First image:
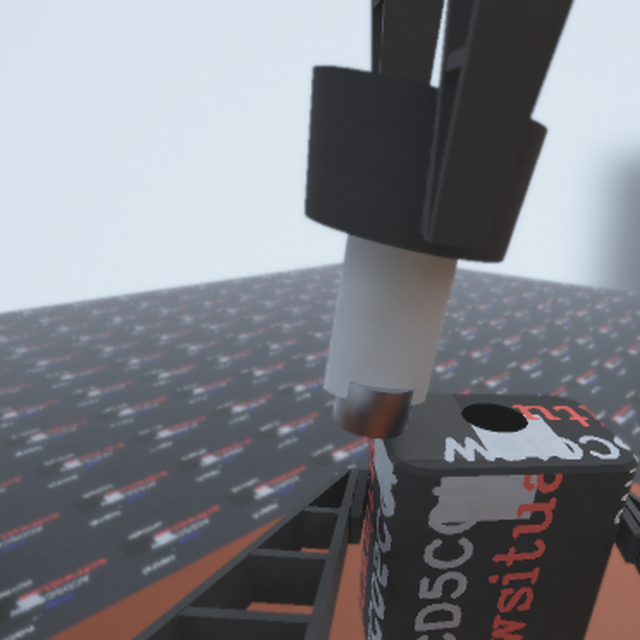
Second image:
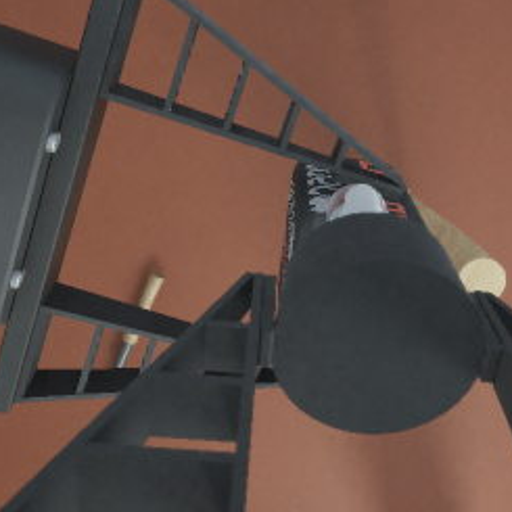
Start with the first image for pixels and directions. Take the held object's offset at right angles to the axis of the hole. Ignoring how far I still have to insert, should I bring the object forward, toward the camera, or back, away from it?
I should bring it back.

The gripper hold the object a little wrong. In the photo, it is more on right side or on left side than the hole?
Left side

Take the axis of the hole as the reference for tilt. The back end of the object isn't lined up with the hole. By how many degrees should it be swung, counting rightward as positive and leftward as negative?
-6°

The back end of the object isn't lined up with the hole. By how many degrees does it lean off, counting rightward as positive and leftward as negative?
+6°

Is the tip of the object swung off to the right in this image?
No.
